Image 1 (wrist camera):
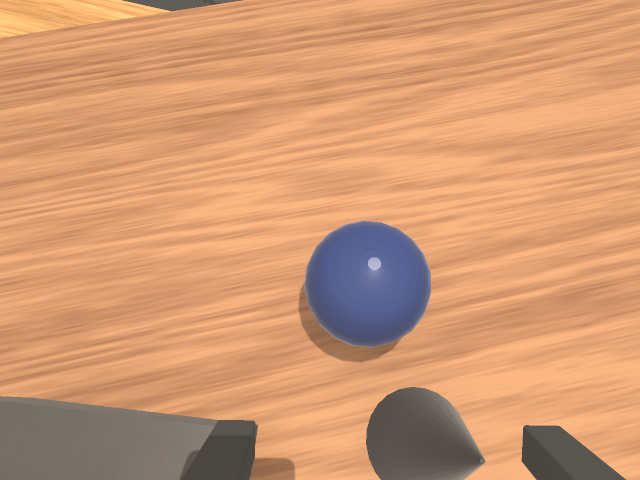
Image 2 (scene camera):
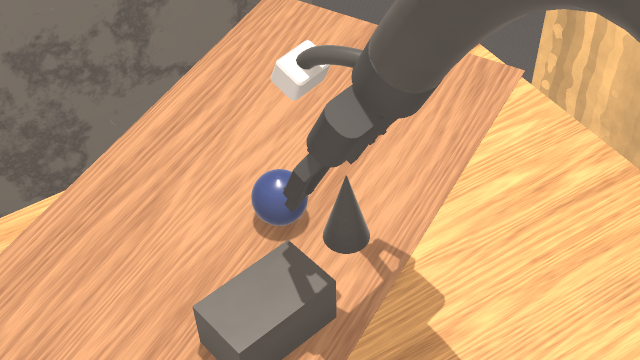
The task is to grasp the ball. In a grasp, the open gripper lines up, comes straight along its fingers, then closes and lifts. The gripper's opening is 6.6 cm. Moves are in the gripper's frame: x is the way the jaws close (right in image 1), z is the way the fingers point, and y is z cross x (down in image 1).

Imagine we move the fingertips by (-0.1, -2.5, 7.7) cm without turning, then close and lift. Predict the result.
It's held firmly, and lifts cleanly.

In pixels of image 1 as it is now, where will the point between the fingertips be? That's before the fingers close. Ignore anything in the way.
(360, 287)

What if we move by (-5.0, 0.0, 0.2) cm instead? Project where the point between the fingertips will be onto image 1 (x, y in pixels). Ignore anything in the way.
(188, 434)

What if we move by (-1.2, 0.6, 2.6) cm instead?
(337, 417)

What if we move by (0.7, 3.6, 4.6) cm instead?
(387, 471)

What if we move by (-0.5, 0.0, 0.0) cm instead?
(367, 441)

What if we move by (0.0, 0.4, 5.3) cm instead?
(366, 377)
